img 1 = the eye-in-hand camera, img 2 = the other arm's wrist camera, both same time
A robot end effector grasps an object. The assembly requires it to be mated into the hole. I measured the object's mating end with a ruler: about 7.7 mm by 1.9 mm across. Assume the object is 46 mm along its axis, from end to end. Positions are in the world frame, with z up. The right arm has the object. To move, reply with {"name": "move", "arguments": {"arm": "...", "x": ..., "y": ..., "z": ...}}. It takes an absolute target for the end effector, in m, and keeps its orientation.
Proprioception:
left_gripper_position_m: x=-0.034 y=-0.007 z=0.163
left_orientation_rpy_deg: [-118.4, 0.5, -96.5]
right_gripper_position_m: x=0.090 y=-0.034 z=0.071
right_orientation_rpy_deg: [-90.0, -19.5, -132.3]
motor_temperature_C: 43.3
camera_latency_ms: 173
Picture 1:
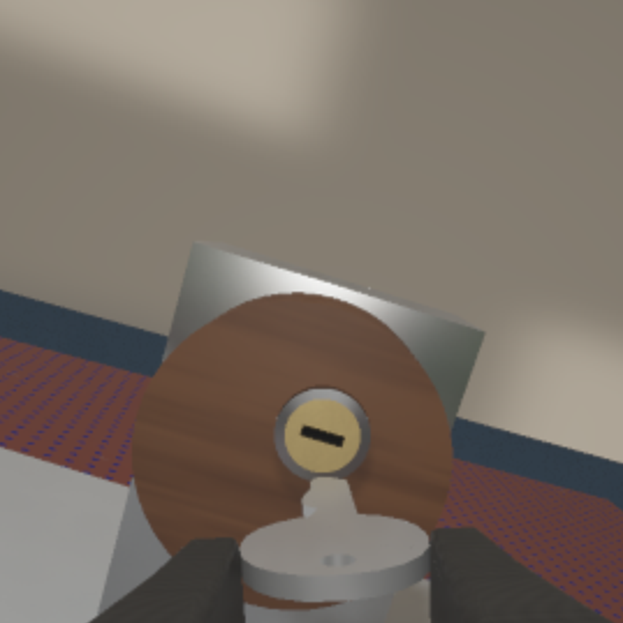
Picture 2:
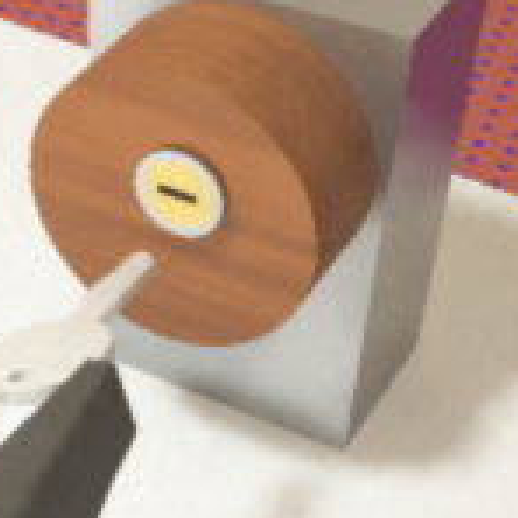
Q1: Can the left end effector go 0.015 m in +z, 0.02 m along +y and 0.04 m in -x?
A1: {"name": "move", "arguments": {"arm": "left", "x": -0.074, "y": 0.013, "z": 0.178}}
